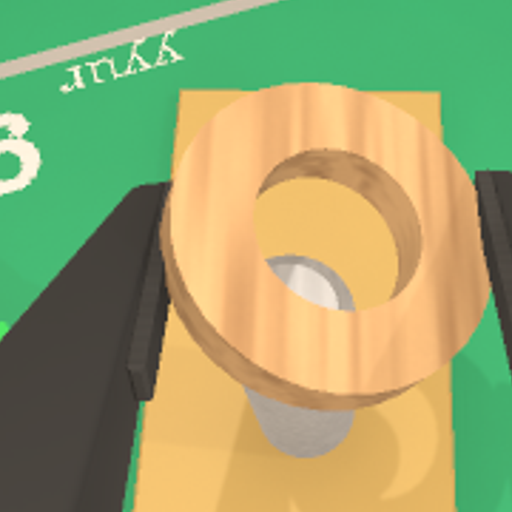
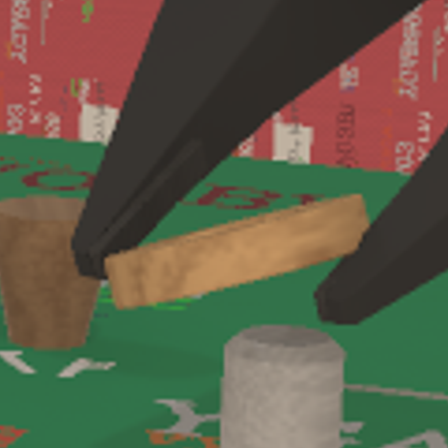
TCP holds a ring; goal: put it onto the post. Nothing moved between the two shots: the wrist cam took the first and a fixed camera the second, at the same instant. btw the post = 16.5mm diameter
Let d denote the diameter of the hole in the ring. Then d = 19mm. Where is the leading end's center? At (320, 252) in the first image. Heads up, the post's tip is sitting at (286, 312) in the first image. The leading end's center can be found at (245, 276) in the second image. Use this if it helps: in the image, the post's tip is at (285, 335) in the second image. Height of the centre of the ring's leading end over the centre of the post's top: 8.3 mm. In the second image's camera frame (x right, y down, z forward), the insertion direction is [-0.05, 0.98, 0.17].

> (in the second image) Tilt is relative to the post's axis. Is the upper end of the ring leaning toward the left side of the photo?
Yes
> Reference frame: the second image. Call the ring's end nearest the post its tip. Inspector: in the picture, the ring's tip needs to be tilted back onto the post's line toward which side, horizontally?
Left
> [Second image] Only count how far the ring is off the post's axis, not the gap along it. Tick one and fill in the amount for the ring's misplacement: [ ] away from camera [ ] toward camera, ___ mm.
Toward camera, 1 mm
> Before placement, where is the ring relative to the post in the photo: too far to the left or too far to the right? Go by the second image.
It's too far to the left.
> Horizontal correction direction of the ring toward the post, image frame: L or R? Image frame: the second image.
R
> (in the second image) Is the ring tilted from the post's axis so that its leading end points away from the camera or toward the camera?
Toward
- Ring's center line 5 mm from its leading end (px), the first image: (334, 234)
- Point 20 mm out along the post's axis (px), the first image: (273, 247)
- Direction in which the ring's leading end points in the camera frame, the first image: [-0.32, 0.44, 0.84]
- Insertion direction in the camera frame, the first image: [0.01, 0.44, 0.90]
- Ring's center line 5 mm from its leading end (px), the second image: (236, 240)
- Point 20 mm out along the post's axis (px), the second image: (293, 192)
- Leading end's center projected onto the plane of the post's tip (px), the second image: (242, 335)
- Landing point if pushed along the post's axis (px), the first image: (322, 278)
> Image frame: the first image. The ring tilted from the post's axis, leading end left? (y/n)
Yes
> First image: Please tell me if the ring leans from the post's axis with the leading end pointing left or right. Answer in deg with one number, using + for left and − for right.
19.4
